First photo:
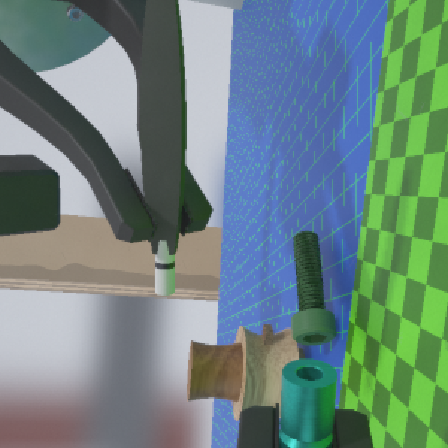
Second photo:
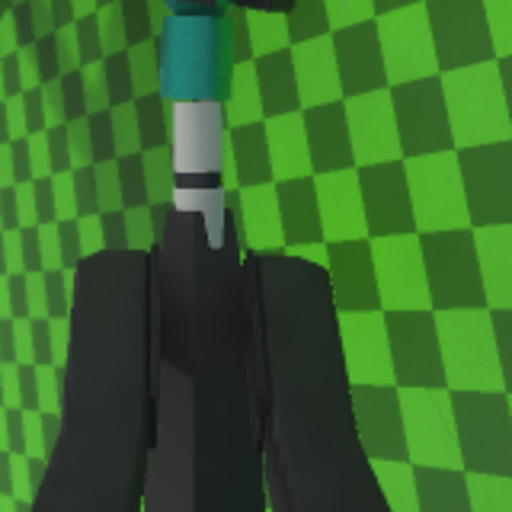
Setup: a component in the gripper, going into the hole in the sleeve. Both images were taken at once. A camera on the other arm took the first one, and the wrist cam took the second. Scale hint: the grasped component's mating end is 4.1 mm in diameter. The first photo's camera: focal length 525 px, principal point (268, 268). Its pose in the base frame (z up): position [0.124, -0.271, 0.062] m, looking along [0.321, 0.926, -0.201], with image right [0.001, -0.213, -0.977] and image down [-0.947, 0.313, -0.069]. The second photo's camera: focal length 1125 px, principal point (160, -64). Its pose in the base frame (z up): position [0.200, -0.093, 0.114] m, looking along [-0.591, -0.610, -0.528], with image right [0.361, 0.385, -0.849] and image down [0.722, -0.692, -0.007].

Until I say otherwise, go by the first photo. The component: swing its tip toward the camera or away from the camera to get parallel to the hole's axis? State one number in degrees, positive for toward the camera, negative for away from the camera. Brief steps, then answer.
If it were straight, the component would be seen about 68° from end-on
It's seen about 71° from end-on
Its rear end leans 71 - 68 = 3° away from the camera, so its tip points toward the camera
Answer: -3

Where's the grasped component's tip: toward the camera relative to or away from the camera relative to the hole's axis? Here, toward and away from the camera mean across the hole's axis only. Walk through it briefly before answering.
The first photo: tip at (165, 292), hole at (309, 372)
The second photo: tip at (197, 102), hole at (195, 99)
Let g be the gap along the axis, d the offset away from the first photo's camera, and s the offset to the right in the first photo
s ≈ -26.5 mm
In the first photo it looks 14.3 mm out along the axis: 0.86 g + 0.5 d + 0.09 s = 14.3
In the second photo it looks 0.1 mm across the axis (right is positive): 0.63 d + 0.78 s = 0.1
Solving: g = 0.2 mm, d = 33.0 mm
Answer: away

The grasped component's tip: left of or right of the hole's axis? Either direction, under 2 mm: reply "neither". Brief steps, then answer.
Tip at (165, 292), hole at (309, 372)
Gap along the axis ≈ 0.3 mm
Pushed straight in, it lands at (165, 293)
Its miss has a component of 142.0 px left
Scale that way ≈ 5.35 px/mm
Offset = 142.0 / 5.35 = 26.5 mm
Answer: left

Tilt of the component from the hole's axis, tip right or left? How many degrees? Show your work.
Tip at (165, 292)
50 mm back along its center line: (163, 41)
If it were straight, that would be at (156, 39)
The difference has a component of 5.5 px right
At about 5.46 px/mm, that's 5.5 / 5.46 = 1.0 mm
Its rear end leans asin(1.0 / 50) = 1° that way, so its tip points left
Answer: 1 deg left

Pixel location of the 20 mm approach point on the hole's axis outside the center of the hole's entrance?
(317, 253)

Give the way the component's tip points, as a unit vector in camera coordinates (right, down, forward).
[-0.05, 0.96, 0.28]

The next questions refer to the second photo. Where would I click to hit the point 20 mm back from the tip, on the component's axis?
(202, 348)

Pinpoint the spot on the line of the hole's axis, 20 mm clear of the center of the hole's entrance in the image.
(190, 267)

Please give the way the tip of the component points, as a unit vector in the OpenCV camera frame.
[-0.01, -0.98, 0.18]

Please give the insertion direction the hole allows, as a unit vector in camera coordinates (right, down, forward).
[0.04, -0.99, 0.14]

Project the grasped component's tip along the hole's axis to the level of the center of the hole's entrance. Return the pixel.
(197, 99)

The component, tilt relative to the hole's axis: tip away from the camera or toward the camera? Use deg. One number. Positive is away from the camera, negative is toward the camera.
2

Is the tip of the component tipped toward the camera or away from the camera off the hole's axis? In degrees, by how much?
2 deg away
